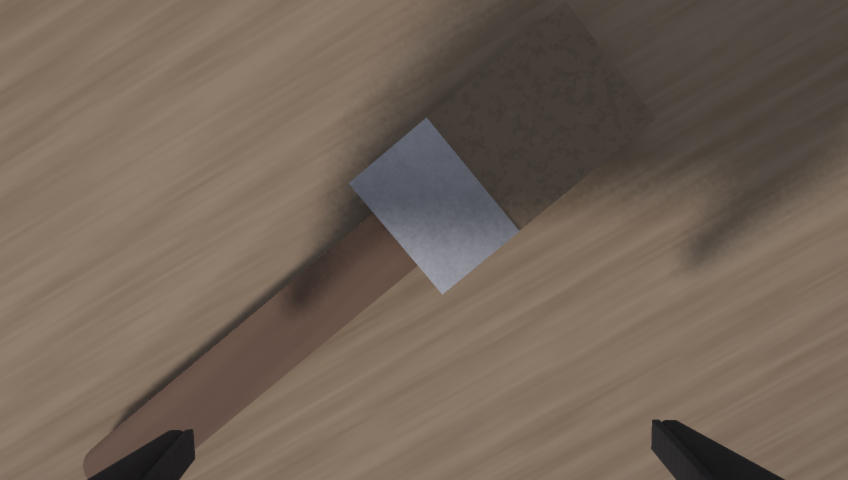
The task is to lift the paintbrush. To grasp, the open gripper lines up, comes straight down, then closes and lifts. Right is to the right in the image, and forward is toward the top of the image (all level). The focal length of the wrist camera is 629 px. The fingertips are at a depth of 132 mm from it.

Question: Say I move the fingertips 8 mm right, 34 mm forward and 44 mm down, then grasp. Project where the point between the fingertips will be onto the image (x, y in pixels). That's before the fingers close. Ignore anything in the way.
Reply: (450, 249)

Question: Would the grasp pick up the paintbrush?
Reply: Yes.

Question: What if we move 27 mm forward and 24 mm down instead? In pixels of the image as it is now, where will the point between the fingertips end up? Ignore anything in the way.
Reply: (422, 290)

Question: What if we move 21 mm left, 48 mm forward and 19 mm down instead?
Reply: (332, 205)
